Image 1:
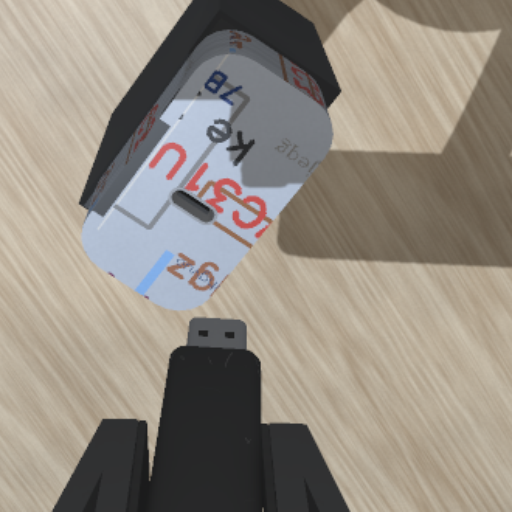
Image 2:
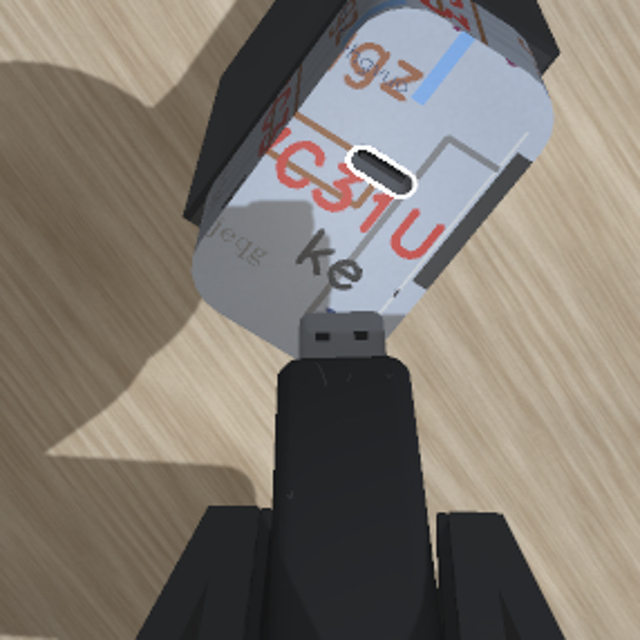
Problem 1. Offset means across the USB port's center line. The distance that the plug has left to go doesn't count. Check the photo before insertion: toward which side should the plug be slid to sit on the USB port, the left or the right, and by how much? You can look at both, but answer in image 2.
The right, 4.8 mm
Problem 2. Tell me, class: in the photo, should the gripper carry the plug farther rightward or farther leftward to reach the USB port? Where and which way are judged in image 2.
It should carry it farther rightward.
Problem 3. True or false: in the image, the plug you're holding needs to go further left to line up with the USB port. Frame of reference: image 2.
False
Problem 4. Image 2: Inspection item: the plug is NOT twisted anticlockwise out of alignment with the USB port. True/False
False
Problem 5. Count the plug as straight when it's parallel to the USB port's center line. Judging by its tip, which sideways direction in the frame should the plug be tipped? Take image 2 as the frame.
Right
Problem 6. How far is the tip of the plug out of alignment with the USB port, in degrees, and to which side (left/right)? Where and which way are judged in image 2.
2 degrees, left
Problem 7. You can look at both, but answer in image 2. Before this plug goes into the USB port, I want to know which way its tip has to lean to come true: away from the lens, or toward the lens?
Away from the lens
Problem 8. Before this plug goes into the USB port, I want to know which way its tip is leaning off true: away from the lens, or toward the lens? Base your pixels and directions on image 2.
Toward the lens
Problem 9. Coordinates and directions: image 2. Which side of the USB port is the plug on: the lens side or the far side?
the lens side
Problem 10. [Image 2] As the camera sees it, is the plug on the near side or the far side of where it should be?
the near side
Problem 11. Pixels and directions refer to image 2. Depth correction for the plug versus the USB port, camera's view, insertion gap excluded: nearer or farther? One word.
farther
